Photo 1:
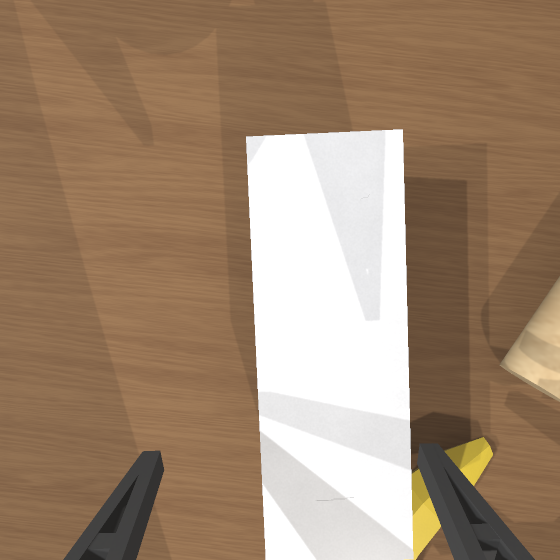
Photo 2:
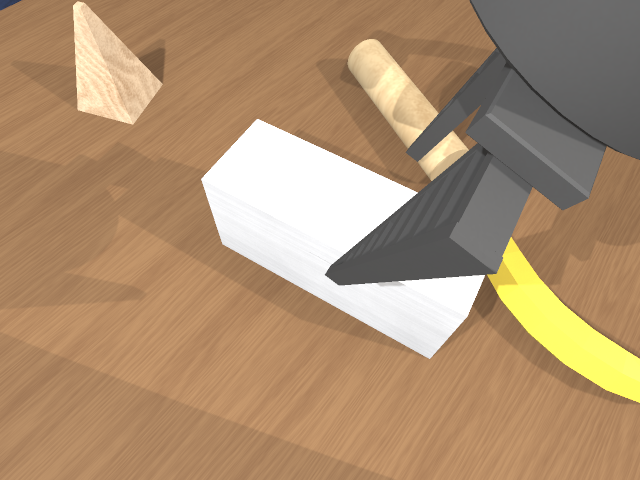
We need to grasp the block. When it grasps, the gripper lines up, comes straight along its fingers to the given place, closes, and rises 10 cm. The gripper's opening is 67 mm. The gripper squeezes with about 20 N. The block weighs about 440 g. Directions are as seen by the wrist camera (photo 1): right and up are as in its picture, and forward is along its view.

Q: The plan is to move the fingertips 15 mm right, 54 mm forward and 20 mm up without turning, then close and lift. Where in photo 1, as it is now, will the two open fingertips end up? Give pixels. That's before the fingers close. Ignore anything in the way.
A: [241, 347] and [408, 342]

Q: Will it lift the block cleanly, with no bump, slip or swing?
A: Yes.
